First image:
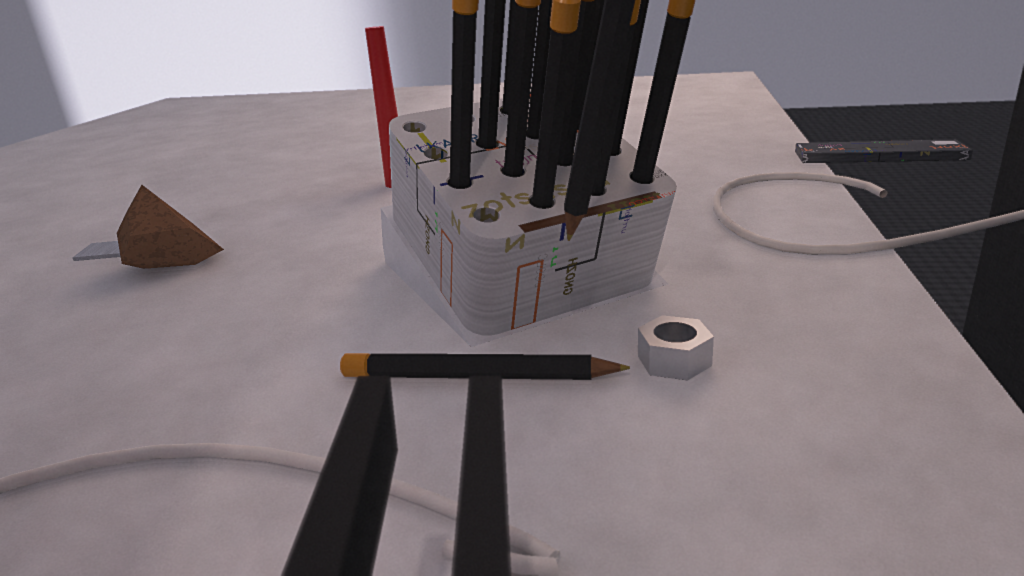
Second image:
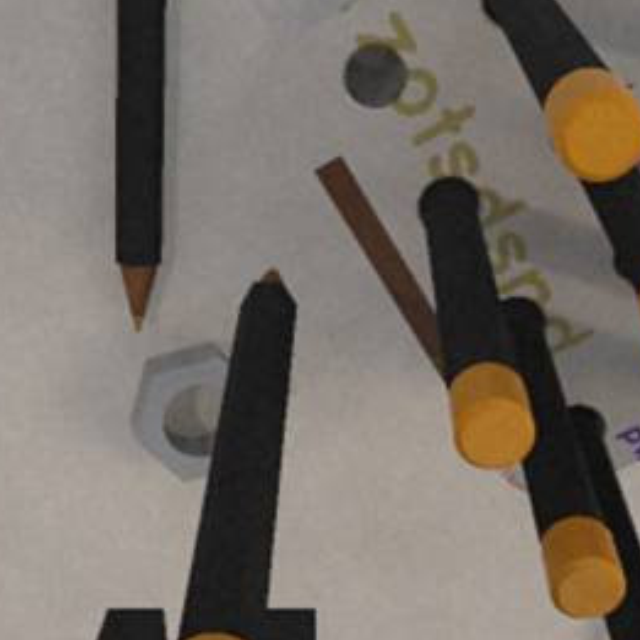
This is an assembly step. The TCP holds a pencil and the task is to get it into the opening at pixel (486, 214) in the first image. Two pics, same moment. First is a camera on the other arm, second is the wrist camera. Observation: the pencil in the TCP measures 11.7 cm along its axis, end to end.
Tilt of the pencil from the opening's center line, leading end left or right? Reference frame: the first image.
left
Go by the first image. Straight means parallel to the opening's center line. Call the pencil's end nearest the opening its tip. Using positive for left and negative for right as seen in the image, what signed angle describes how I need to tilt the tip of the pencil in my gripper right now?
-2°
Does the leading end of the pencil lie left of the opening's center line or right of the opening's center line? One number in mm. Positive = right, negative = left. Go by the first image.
34
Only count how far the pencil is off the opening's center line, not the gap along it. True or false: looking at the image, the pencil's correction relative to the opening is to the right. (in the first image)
False
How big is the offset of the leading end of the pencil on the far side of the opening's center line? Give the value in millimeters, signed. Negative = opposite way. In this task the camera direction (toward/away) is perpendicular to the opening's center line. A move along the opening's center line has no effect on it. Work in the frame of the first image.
-17
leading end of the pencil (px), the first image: [568, 240]
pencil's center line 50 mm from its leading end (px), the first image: [593, 124]
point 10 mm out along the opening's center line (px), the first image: [487, 193]
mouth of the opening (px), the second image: [375, 77]
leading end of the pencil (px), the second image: [273, 269]
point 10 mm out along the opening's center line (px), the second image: [376, 92]
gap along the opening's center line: 4 mm
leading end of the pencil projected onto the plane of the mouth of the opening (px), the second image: [275, 262]
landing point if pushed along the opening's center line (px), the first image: [567, 247]
